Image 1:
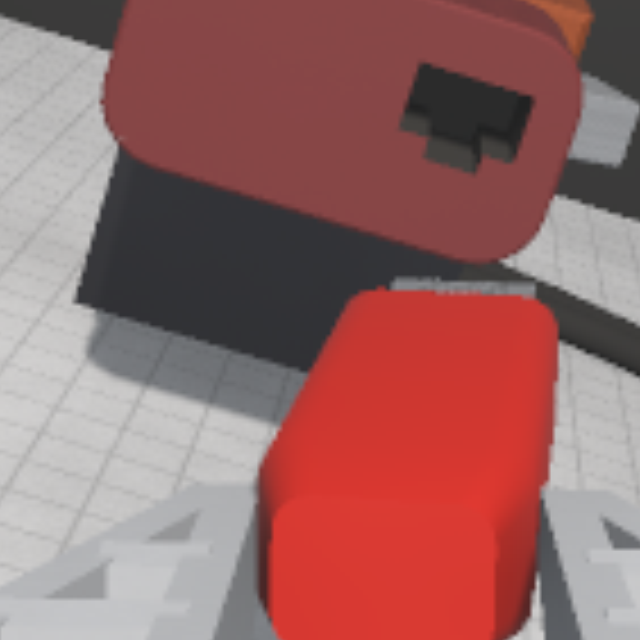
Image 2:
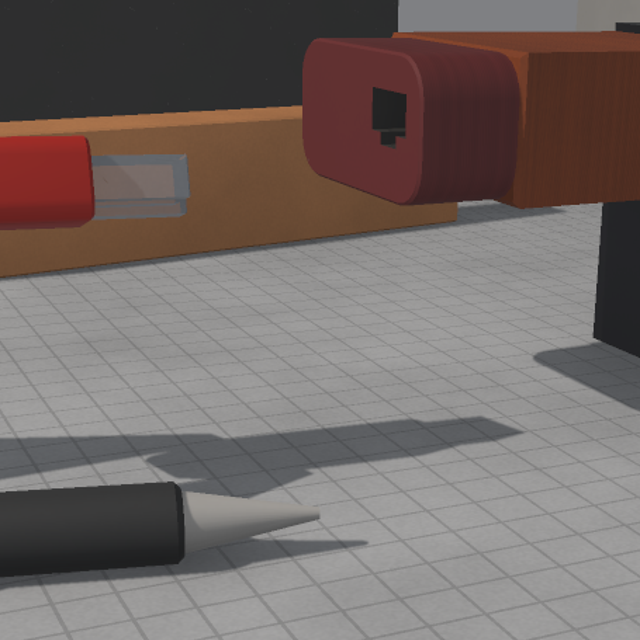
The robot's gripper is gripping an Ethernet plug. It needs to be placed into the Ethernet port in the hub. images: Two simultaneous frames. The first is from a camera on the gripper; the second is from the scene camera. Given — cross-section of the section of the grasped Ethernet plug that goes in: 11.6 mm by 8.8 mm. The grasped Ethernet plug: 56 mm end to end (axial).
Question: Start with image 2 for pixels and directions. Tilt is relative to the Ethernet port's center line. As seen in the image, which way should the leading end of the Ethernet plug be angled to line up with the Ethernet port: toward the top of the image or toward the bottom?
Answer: top
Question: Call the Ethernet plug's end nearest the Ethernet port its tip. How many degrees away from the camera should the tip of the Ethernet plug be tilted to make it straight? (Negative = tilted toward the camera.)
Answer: 7°
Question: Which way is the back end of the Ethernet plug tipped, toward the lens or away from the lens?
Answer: Away from the lens
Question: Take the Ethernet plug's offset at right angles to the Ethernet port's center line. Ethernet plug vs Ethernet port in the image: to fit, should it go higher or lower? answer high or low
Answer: high
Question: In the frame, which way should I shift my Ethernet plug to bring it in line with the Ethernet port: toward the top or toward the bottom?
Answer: top
